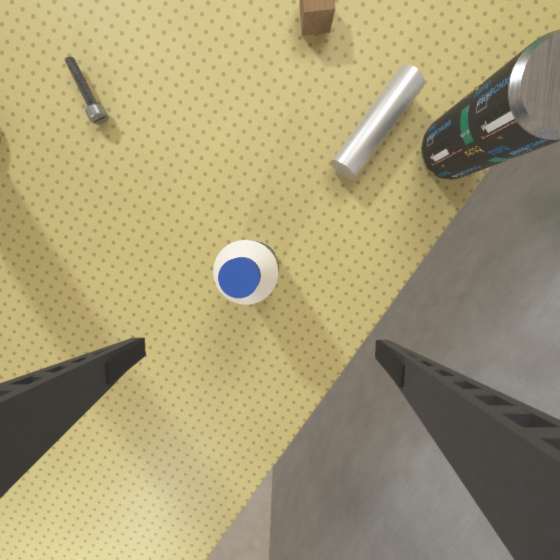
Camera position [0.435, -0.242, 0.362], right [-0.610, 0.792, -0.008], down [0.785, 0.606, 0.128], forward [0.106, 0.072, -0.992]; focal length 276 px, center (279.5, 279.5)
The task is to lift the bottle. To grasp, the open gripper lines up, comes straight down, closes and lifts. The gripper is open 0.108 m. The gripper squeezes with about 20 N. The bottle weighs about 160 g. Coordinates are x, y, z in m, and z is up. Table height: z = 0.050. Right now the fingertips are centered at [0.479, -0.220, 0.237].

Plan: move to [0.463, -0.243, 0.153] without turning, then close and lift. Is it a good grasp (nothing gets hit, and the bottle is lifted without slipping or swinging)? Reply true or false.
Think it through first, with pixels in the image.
Open fingertips: [187, 272] and [328, 273]
Their height above the table: 0.103 m
Way in: clear.
The fingers overlap it by 0.022 m from their tips.
Width at the pads: 0.030 m
Once gripped, the pads press on it about 20° from head-on.
Weight: about 160 g
Center of mass: [250, 269], 0.001 m horizontally from the middle of where it's gripped
The pads can hold that.
Answer: true

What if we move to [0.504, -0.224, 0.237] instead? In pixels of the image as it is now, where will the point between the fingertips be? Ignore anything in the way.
[222, 381]

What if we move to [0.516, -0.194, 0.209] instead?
[262, 403]

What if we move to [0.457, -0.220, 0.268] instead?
[290, 332]

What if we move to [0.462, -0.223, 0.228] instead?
[278, 311]
